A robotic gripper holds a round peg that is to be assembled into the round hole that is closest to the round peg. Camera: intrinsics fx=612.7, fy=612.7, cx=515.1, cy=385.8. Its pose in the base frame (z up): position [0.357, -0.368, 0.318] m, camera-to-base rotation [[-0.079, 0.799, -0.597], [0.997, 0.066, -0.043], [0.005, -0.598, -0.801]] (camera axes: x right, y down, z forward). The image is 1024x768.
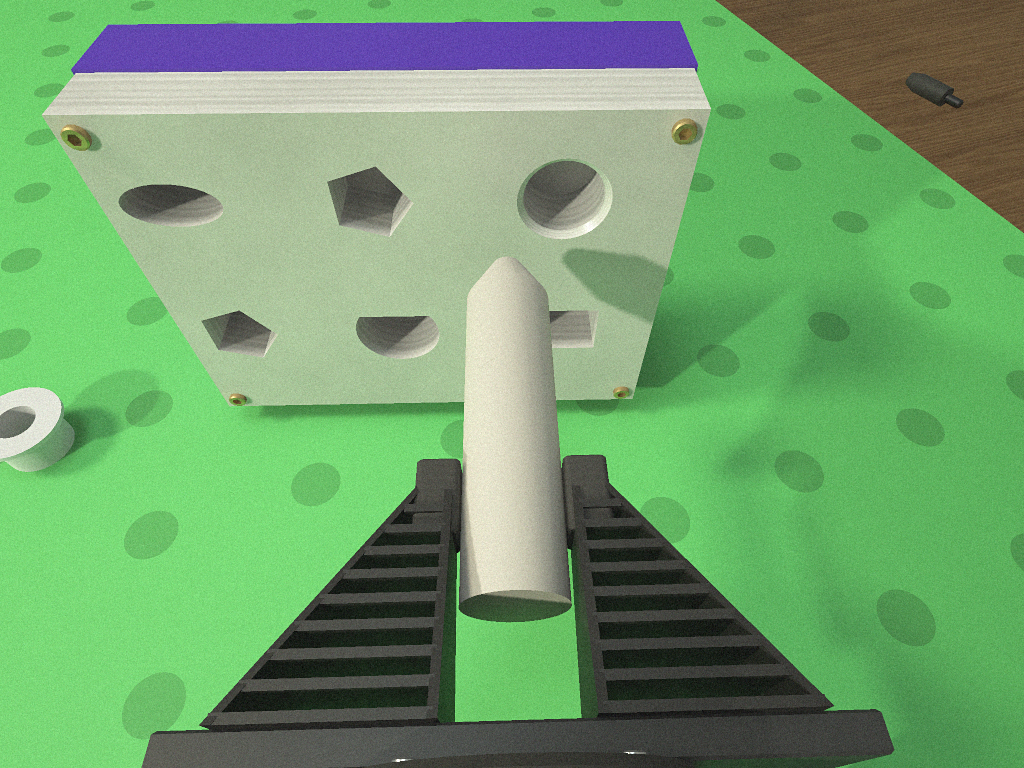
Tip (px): (506, 267)
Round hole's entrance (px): (564, 201)
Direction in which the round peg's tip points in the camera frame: [-0.03, -0.82, 0.58]
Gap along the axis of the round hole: 17 mm
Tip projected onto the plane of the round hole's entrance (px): (505, 226)
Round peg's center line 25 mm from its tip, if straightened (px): (508, 336)
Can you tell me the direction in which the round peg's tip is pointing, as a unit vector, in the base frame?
[-0.99, -0.10, 0.03]
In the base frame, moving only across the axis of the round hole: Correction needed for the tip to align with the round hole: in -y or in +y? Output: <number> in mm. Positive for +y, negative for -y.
16
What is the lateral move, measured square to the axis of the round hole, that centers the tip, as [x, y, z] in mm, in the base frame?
[-1.7, 16.4, 8.6]
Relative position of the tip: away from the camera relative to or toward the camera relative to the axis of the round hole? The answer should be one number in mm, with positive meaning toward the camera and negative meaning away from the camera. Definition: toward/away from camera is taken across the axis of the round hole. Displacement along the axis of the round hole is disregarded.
-7
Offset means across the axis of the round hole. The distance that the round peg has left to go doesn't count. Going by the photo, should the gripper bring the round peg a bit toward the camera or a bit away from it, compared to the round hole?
A bit toward the camera, 7 mm.
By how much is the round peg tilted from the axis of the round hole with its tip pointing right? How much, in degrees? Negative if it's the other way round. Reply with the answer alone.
0
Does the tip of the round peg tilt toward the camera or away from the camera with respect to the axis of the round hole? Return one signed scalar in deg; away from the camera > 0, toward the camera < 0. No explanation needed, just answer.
-1
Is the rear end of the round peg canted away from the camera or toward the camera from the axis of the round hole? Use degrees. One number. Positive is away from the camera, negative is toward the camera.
1
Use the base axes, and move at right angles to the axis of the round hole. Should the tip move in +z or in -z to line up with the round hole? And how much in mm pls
9 mm +z
